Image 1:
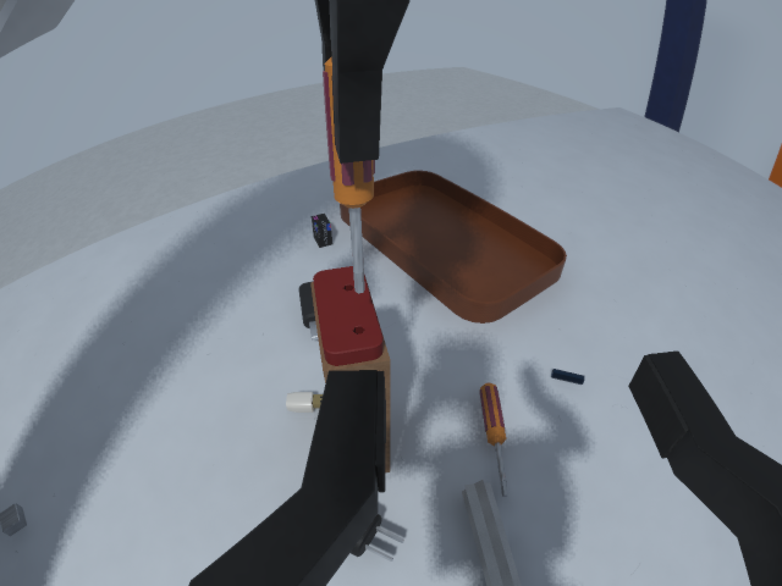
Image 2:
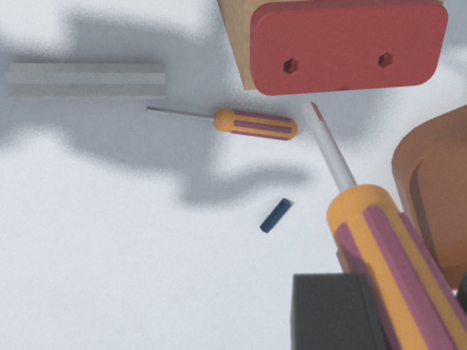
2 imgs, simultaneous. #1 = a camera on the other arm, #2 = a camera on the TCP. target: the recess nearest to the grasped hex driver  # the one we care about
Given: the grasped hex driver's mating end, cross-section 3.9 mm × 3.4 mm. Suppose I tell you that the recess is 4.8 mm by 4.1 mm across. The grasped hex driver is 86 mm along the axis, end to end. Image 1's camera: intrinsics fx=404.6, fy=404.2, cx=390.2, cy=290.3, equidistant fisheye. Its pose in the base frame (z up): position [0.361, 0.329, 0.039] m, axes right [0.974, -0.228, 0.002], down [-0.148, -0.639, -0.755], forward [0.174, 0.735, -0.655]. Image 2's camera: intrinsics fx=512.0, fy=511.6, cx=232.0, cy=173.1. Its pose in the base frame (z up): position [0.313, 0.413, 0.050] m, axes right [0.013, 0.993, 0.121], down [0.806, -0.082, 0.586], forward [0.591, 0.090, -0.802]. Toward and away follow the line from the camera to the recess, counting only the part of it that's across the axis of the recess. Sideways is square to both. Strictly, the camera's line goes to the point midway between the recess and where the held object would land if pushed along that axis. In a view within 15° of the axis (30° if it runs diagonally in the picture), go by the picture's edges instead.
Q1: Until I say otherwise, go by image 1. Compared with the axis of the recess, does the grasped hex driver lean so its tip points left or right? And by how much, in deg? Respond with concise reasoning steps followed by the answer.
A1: Tip at [359, 290]
50 mm back along its center line: [352, 169]
If it were straight, that would be at [353, 168]
The difference has a component of 0.5 px left
At about 3.24 px/mm, that's 0.5 / 3.24 = 0.2 mm
Its rear end leans asin(0.2 / 50) = 0° that way
Final answer: 0°

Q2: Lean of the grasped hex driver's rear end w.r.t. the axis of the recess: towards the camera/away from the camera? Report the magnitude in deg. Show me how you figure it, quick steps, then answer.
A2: If it were straight, the grasped hex driver would be seen about 49° from end-on
It's seen about 49° from end-on
Its rear end leans 49 - 49 = 0°
Final answer: 0°

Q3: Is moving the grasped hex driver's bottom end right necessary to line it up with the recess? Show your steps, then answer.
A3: Tip at [359, 290], recess at [358, 329]
Gap along the axis ≈ 21.1 mm
Pushed straight in, it lands at [362, 329]
Its miss has a component of 3.6 px right
Scale that way ≈ 2.41 px/mm
Offset = 3.6 / 2.41 = 1.5 mm
Final answer: No
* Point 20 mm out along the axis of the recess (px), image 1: [356, 293]
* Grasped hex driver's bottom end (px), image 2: [309, 107]
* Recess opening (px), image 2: [291, 66]
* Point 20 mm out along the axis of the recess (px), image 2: [308, 100]
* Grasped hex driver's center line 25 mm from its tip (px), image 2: [336, 163]
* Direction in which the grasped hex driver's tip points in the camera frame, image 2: [-0.11, -0.58, 0.80]
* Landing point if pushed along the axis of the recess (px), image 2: [291, 71]

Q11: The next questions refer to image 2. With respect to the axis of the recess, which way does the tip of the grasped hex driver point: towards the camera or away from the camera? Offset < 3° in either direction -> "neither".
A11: neither
